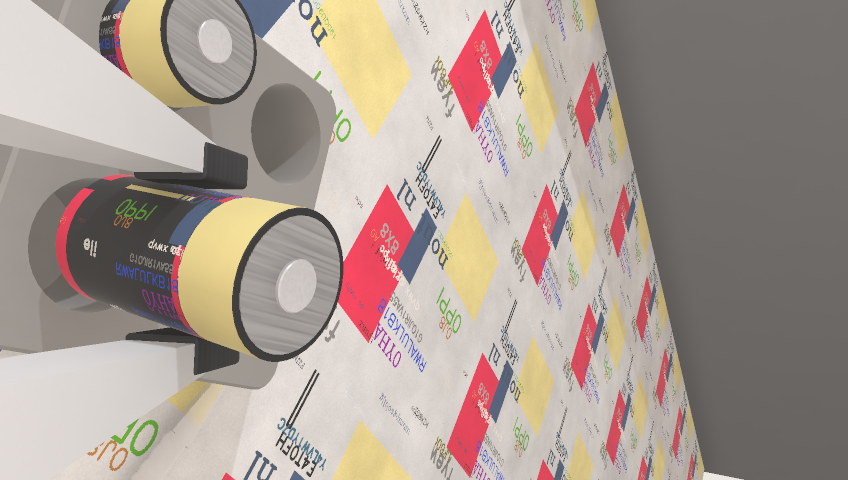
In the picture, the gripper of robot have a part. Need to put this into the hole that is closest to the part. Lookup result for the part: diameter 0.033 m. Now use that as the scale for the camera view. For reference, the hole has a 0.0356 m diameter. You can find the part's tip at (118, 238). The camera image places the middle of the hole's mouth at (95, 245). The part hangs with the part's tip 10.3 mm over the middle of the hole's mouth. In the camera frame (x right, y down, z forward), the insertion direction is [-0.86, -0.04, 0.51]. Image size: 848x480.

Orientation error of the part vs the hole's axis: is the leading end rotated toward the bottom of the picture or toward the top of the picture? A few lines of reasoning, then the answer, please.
Leading end at (118, 238)
50 mm back along its center line: (257, 275)
If it were straight, that would be at (262, 248)
The difference has a component of 27.5 px toward the bottom of the picture
At about 4.58 px/mm, that's 27.5 / 4.58 = 6.0 mm
Its tail end leans asin(6.0 / 50) = 7° that way, so its leading end points toward the top of the picture
Answer: Up
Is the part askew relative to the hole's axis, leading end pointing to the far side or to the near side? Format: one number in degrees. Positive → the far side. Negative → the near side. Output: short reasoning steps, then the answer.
If it were straight, the part would be seen about 35° from end-on
It's seen about 35° from end-on
Its tail end leans 35 - 35 = 0°
Answer: 0
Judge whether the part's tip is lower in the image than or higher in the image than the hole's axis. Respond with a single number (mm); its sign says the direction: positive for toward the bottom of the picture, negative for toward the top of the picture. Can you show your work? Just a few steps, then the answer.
Leading end at (118, 238), hole at (95, 245)
Gap along the axis ≈ 10.3 mm
Pushed straight in, it lands at (93, 236)
Its miss has a component of 8.2 px toward the top of the picture
Scale that way ≈ 3.8 px/mm
Offset = 8.2 / 3.8 = 2.2 mm
Answer: -2.2
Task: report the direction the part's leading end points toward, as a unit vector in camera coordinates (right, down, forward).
[-0.84, -0.16, 0.52]
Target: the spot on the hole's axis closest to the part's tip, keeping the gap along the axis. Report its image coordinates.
(120, 247)
